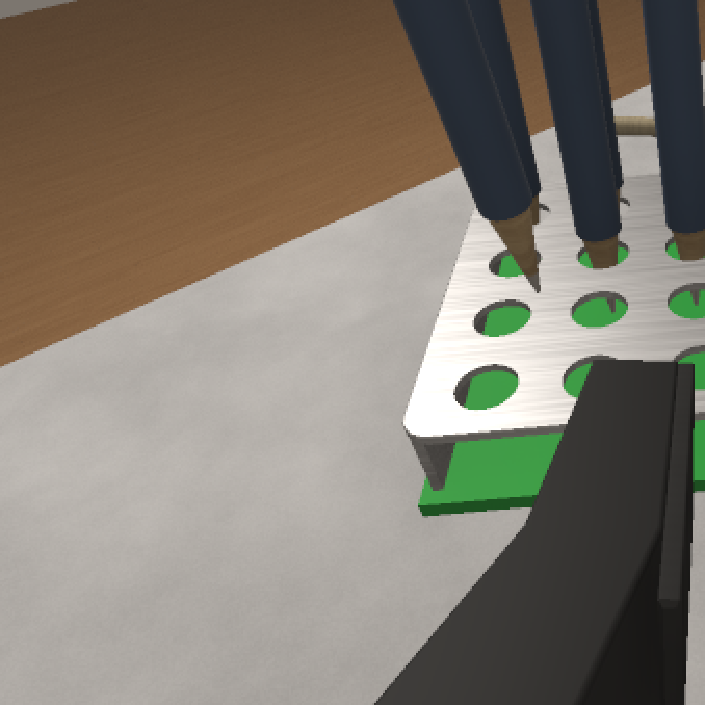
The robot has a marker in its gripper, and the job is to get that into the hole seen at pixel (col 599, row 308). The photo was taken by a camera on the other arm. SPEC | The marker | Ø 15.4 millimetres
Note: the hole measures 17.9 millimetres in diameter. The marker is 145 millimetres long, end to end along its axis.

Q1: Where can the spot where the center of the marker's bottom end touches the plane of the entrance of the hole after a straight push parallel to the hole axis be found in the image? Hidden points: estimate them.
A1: [541, 303]
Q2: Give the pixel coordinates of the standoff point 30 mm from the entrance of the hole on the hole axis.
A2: [583, 227]
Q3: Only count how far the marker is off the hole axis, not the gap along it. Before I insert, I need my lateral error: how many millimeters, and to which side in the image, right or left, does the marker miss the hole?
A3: 17 mm, left
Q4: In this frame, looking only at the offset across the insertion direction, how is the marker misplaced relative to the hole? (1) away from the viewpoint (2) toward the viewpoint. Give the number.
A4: 1
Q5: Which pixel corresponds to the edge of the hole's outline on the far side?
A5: [594, 292]
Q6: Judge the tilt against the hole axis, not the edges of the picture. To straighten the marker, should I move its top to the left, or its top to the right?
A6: Top to the right
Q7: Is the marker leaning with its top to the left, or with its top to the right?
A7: Top to the left
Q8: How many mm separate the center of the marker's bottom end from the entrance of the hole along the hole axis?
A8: 5 mm
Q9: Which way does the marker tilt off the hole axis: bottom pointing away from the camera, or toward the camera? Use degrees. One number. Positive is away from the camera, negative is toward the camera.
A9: 7.4
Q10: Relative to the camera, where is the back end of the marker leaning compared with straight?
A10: Toward the camera
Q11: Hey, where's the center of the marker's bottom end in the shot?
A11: [538, 291]
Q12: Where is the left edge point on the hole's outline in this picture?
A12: [570, 315]
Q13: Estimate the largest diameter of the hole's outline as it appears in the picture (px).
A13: 58 px
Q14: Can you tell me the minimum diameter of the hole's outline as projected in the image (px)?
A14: 35 px
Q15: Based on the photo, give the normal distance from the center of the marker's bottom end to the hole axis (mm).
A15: 19 mm
